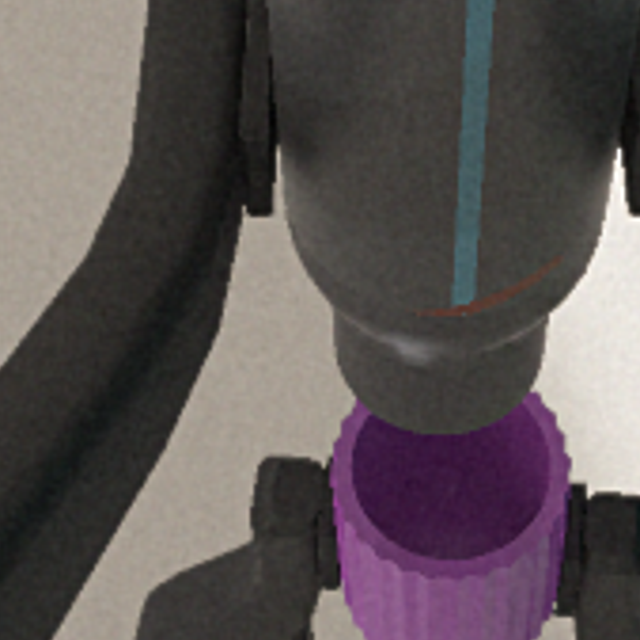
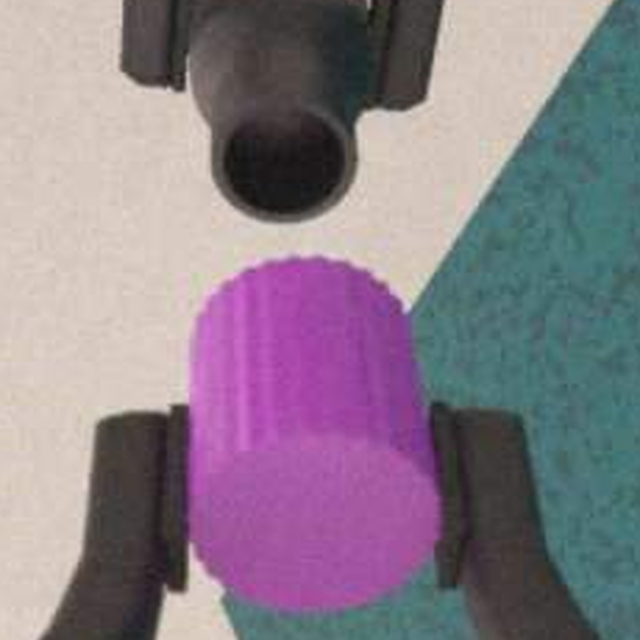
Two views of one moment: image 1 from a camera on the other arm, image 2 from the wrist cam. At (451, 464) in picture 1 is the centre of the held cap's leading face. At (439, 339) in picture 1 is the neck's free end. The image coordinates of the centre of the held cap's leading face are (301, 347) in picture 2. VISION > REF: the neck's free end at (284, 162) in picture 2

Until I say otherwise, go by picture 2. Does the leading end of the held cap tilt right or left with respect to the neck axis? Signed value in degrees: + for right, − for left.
-1
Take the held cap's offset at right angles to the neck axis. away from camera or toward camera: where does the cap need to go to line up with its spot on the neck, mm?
toward camera, 3.5 mm
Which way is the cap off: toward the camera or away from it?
Away from the camera, 3.5 mm.
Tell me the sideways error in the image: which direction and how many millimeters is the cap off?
Right, 1.3 mm
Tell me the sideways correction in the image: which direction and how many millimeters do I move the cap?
Left, 1.3 mm
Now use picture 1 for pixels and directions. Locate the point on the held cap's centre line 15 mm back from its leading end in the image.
(450, 530)
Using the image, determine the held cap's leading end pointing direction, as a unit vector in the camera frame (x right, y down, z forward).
[-0.02, -0.61, -0.80]
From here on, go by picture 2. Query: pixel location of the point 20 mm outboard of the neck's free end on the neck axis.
(286, 262)
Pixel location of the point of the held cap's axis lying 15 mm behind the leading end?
(309, 445)
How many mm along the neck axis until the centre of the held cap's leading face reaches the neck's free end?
30.2 mm
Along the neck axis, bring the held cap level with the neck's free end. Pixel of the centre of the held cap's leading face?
(295, 188)
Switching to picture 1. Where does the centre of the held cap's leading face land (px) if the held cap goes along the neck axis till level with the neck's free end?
(459, 305)
